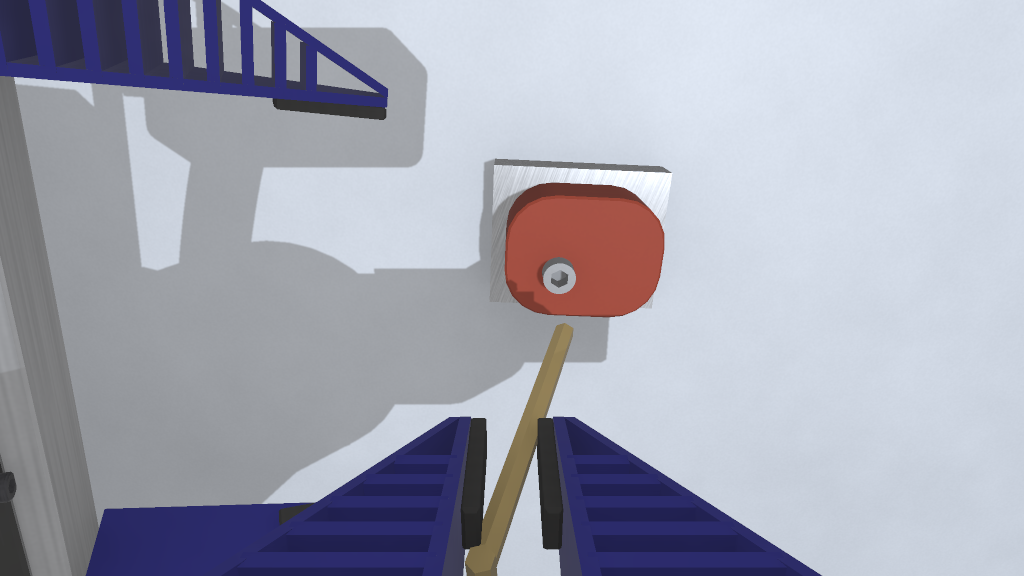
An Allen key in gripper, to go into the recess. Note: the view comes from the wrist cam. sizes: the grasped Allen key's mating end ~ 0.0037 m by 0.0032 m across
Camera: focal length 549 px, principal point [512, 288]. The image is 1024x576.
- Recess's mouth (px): [559, 278]
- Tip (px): [565, 329]
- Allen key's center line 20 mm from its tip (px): [537, 406]
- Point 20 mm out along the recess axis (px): [567, 313]
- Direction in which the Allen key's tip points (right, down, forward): [0.29, -0.55, 0.78]
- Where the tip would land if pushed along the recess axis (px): [553, 275]
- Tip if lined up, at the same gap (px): [572, 334]
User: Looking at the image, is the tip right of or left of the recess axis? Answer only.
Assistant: Left
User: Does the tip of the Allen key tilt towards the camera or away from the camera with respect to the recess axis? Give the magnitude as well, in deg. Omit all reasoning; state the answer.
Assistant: 9° towards
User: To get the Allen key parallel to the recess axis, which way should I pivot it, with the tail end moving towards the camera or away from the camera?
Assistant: Towards
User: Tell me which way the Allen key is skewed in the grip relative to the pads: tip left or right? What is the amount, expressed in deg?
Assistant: 17° right
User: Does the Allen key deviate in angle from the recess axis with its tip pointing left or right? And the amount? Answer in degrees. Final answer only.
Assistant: 19° right
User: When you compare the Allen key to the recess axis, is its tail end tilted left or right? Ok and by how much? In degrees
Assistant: 19° left
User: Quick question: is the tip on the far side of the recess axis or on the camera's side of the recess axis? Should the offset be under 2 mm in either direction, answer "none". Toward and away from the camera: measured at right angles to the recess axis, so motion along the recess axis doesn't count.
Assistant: none
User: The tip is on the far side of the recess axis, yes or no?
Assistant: No
